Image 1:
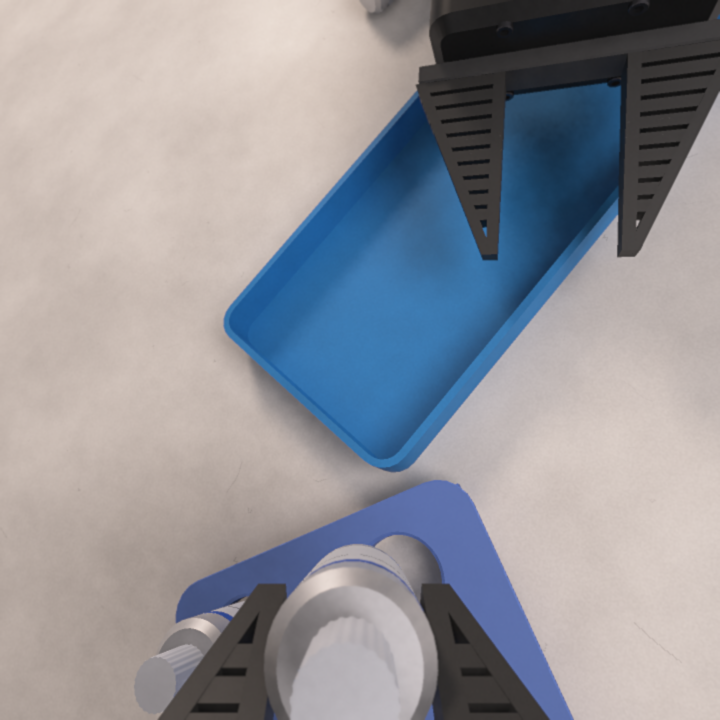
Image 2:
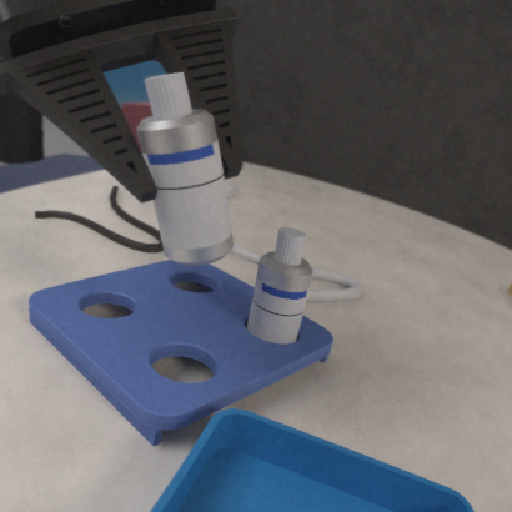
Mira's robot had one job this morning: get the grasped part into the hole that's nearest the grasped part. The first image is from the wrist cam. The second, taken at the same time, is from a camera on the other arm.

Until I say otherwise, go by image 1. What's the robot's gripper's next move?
Tilt the grasped part's rear end 15° left, pivoting on its leading end. Then slide it straight in.
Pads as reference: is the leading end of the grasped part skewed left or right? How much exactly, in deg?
right, 2°
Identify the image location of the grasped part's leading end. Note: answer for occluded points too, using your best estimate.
(358, 599)
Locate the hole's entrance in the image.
(399, 579)
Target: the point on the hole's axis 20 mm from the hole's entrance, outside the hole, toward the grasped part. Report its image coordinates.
(383, 588)
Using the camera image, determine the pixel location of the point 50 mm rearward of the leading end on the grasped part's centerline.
(348, 680)
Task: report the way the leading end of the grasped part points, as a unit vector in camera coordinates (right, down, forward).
[0.03, 0.30, 0.95]
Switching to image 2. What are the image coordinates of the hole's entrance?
(184, 360)
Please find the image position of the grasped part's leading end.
(199, 253)
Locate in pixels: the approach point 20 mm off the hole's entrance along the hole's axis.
(191, 312)
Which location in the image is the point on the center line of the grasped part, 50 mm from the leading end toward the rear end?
(169, 98)
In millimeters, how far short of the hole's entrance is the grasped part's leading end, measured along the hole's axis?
42.3 mm
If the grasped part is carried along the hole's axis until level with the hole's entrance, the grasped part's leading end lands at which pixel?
(185, 361)
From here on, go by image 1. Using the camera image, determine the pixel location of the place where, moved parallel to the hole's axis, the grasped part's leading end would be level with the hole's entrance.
(398, 577)
